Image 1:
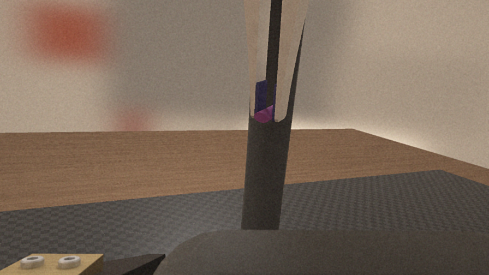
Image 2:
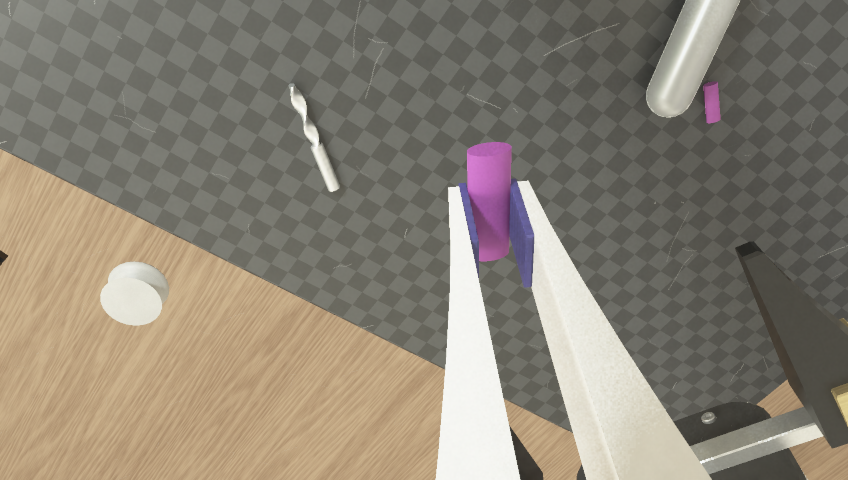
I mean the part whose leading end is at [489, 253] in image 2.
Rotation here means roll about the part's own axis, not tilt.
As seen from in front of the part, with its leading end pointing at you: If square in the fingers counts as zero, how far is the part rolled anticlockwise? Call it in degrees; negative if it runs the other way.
-7
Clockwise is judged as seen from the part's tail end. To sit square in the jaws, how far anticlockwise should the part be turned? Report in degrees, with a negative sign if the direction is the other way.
-7
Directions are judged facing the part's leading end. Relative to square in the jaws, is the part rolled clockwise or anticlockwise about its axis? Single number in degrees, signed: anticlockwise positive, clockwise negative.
-7
